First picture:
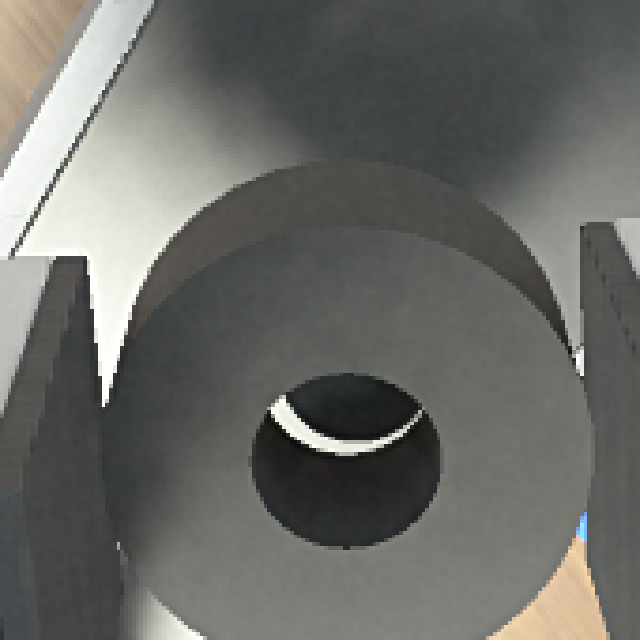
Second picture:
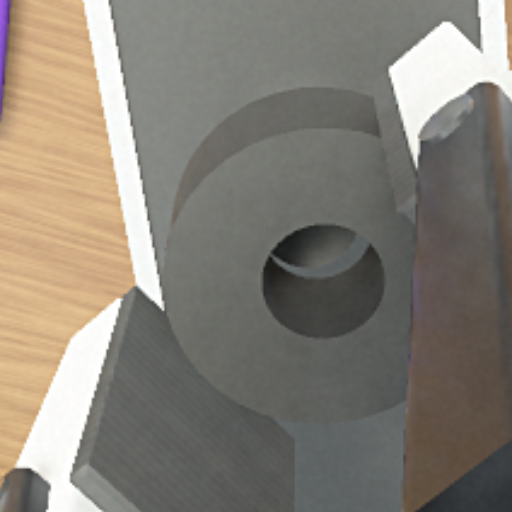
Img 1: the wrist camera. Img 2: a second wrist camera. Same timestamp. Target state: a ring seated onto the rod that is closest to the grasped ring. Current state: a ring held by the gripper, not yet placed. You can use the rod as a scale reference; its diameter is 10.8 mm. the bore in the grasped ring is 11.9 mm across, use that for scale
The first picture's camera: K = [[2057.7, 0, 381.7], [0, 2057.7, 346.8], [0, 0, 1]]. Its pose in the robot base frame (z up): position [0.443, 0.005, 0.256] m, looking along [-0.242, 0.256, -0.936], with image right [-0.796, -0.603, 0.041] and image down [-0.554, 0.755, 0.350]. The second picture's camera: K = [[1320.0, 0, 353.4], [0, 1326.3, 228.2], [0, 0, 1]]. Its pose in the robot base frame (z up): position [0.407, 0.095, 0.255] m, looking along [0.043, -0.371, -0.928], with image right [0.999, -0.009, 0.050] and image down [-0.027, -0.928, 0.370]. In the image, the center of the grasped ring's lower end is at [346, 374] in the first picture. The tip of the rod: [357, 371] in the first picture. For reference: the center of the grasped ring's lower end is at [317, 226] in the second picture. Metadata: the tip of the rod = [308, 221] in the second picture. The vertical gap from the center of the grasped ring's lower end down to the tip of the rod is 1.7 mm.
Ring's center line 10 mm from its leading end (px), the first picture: [346, 431]
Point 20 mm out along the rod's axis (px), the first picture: [367, 491]
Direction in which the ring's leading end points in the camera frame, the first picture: [-0.02, -0.35, 0.94]
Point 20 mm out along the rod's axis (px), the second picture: [312, 300]
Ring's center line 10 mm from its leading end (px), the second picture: [321, 262]
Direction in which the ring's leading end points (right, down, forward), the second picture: [-0.07, -0.36, 0.93]
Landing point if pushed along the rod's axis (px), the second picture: [316, 220]
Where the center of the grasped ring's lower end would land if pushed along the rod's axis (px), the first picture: [345, 365]
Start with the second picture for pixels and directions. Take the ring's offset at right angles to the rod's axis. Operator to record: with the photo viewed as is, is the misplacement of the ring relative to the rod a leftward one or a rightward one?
Rightward
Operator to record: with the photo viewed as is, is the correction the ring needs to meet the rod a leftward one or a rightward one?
Leftward
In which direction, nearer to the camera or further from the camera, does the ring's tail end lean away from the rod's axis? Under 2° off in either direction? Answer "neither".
neither
